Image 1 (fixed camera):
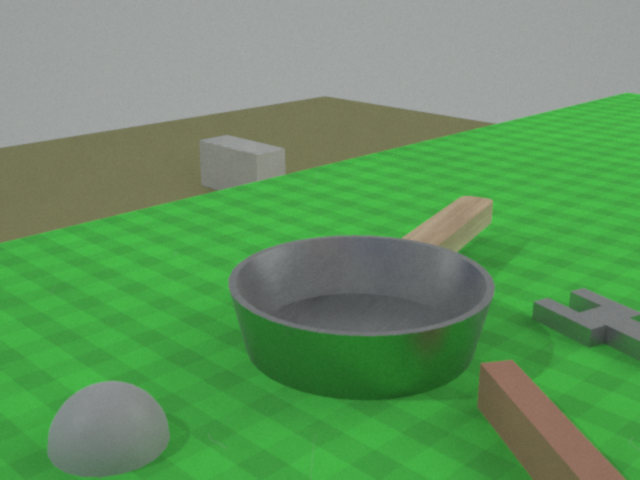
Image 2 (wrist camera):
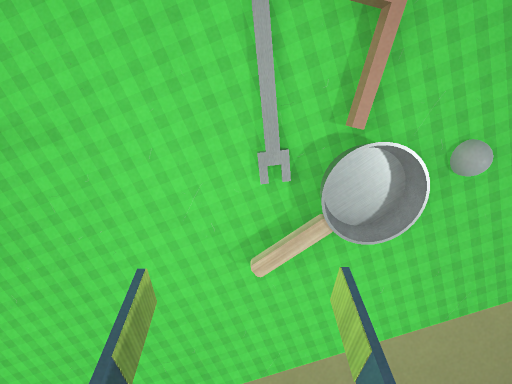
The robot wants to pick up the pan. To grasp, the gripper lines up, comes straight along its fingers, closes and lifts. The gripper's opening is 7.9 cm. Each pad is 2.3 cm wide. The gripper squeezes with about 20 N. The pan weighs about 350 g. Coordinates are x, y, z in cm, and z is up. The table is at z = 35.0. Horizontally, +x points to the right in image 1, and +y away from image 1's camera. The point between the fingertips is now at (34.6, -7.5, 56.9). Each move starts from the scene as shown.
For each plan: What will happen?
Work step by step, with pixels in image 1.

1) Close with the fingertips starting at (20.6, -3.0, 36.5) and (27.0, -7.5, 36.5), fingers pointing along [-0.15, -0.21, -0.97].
Open fingertips: (366, 256) and (494, 287)
Their height above the table: 1.5 cm
Way in: clear.
The fingers overlap it by 1.8 cm from their tips.
Width at the pads: 2.2 cm
Once gripped, the pads press on it head-on.
Weight: about 350 g
Center of mass: (369, 312)
The pads can hold that.
Answer: It's held firmly, and lifts cleanly.

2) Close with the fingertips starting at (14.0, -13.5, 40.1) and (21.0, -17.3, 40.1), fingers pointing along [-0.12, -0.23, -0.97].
Open fingertips: (231, 263) and (398, 297)
Their height above the table: 5.1 cm
Way in: clear.
Between the pads: nothing. They close 1.5 cm short of it.
Answer: The fingers miss it, and close on air.

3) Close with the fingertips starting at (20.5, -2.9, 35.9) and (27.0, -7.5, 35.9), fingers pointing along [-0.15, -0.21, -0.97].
Open fingertips: (365, 266) and (492, 297)
Their height above the table: 0.9 cm
Way in: clear.
The fingers overlap it by 2.5 cm from their tips.
Width at the pads: 2.2 cm
Once gripped, the pads press on it head-on.
Weight: about 350 g
Center of mass: (369, 312)
The pads can hold that.
Answer: It's held firmly, and lifts cleanly.

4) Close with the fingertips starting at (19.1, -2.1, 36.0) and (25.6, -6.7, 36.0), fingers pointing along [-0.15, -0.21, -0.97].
Open fingertips: (340, 258) and (463, 288)
Their height above the table: 1.0 cm
Way in: clear.
The fingers overlap it by 2.3 cm from their tips.
Width at the pads: 2.5 cm
Once gripped, the pads press on it head-on.
Weight: about 350 g
Center of mass: (369, 312)
The pads can hold that.
Answer: It's held firmly, and lifts cleanly.
